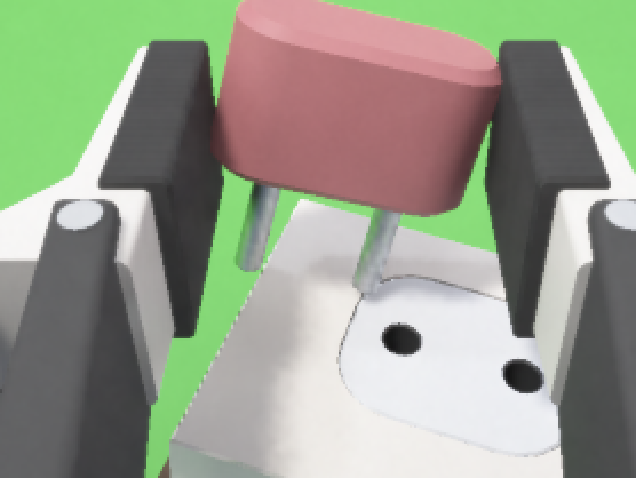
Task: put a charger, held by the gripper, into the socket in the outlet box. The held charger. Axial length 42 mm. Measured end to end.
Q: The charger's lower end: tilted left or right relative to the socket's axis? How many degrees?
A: 6° left

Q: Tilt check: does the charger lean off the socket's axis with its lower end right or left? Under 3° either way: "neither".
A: Left

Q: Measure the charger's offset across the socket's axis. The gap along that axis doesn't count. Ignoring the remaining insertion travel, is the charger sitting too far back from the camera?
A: Yes.

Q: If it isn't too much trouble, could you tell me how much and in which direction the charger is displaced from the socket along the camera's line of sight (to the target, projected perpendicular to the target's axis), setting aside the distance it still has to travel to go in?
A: 7 mm away from the camera

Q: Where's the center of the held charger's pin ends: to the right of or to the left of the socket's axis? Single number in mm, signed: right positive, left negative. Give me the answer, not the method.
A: -26

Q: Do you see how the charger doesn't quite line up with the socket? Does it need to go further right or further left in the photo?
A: It needs to go further right.

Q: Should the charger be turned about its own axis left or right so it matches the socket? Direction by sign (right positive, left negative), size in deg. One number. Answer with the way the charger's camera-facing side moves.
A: -17

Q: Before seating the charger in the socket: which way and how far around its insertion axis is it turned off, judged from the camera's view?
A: counterclockwise 17°

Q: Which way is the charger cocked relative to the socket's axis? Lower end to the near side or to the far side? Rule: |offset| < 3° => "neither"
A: Near side

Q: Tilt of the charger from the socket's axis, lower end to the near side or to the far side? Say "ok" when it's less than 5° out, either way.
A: Near side
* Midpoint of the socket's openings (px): [461, 357]
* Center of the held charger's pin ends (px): [306, 277]
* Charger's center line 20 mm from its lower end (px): [336, 167]
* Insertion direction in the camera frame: [-0.10, 0.78, 0.61]
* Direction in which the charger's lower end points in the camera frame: [-0.25, 0.88, 0.40]
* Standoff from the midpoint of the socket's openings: 4 mm
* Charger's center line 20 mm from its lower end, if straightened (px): [316, 181]
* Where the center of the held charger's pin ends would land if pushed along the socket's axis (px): [304, 292]
